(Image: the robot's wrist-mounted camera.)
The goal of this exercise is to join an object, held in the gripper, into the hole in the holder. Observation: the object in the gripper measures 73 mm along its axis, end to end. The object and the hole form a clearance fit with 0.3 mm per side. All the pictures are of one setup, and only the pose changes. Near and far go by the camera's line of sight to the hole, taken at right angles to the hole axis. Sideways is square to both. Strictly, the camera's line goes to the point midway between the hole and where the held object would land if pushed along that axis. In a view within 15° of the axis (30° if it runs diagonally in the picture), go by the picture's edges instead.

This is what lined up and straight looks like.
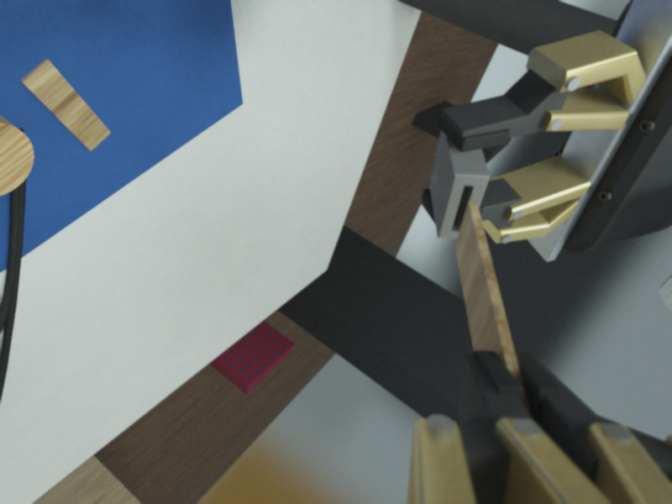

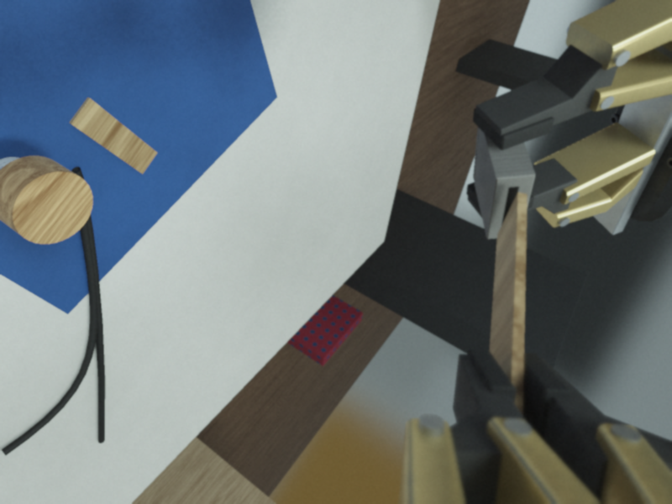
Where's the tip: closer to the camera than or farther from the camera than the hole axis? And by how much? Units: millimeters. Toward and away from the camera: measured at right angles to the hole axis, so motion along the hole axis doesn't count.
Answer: 1.9 mm closer
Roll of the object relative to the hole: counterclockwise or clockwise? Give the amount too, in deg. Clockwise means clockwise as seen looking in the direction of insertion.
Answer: 10° clockwise
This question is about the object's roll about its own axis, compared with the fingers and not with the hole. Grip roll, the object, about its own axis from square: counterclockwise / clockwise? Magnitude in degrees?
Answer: 0°

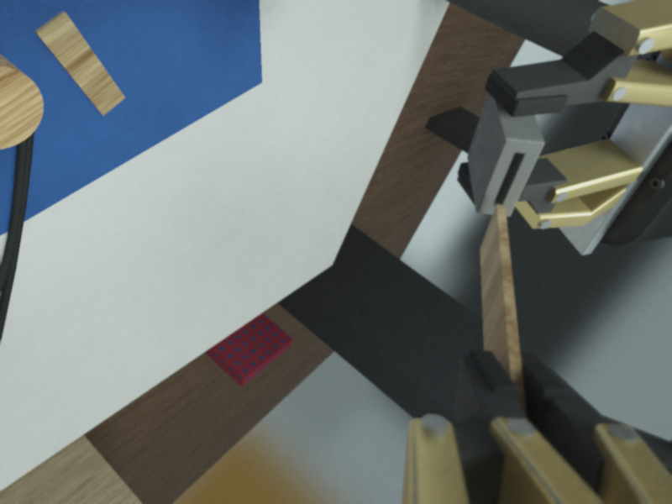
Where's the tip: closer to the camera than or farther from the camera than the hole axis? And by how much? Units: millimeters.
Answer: 15.1 mm farther
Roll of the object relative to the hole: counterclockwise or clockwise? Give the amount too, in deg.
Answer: 2° counterclockwise
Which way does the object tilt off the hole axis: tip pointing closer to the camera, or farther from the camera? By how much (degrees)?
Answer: 2° farther
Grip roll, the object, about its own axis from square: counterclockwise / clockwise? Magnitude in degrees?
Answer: 0°

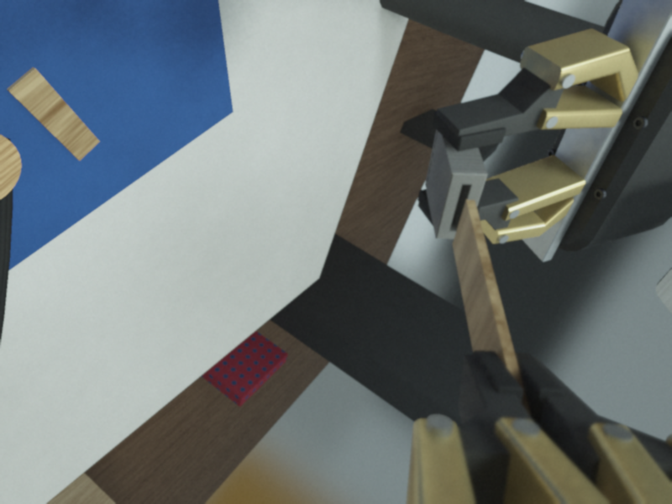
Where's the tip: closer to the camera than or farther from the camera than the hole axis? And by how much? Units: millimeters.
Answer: 0.1 mm farther
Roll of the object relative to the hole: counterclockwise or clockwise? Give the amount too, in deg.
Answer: 0°
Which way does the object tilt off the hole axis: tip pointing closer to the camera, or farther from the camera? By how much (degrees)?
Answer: 2° closer
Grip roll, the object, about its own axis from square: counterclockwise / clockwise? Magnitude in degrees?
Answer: 0°

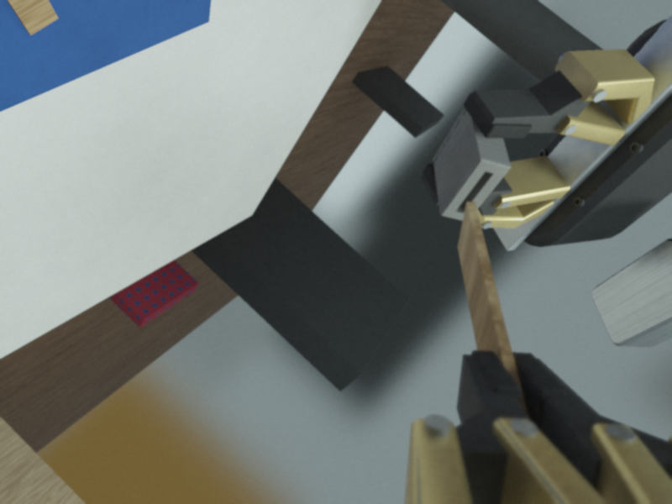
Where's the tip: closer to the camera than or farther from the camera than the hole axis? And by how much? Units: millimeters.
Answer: 2.8 mm closer
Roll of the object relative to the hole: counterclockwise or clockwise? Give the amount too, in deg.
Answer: 20° counterclockwise
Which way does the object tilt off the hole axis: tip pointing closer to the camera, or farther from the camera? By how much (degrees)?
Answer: 5° farther
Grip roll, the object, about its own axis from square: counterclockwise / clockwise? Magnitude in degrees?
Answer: 5° counterclockwise

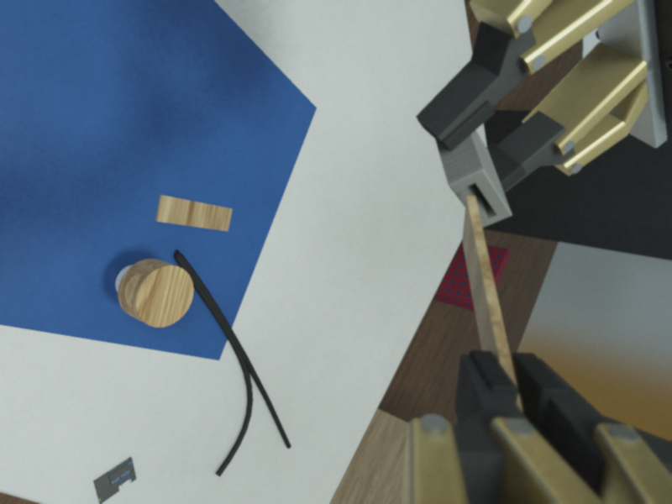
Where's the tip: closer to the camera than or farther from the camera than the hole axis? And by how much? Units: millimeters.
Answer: 0.7 mm farther
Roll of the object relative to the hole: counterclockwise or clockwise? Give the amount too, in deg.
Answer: 27° clockwise
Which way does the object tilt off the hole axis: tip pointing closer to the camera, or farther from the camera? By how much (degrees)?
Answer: 8° farther
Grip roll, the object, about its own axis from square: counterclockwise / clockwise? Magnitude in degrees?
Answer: 10° counterclockwise

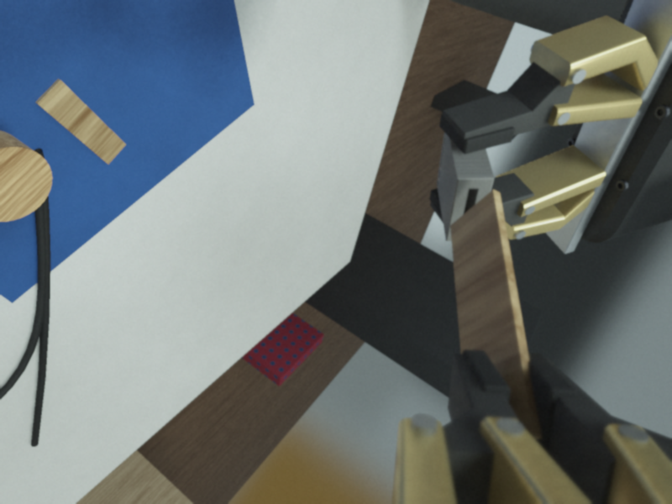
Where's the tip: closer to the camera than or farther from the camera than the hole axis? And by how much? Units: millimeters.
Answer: 6.2 mm closer
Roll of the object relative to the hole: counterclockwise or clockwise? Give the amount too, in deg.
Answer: 30° clockwise
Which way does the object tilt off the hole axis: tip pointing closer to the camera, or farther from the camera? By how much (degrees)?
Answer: 5° closer
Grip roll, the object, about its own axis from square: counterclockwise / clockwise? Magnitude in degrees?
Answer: 25° clockwise

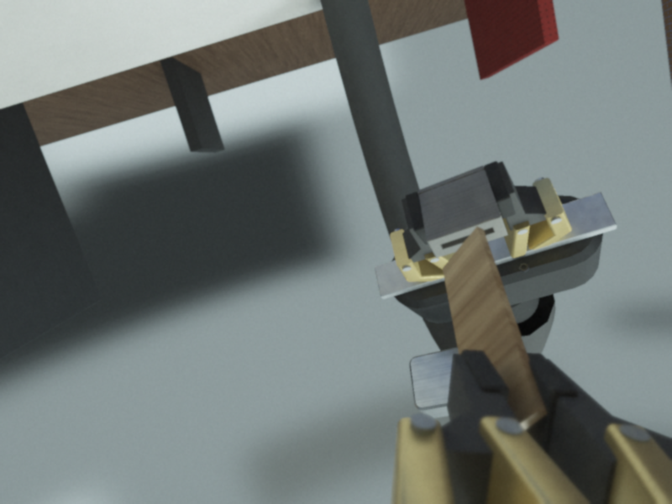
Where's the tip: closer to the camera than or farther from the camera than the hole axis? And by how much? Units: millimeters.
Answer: 13.8 mm closer
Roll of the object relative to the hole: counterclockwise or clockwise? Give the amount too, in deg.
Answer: 36° counterclockwise
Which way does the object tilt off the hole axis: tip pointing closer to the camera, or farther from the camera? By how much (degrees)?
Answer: 11° farther
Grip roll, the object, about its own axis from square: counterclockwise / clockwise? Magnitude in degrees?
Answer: 24° clockwise
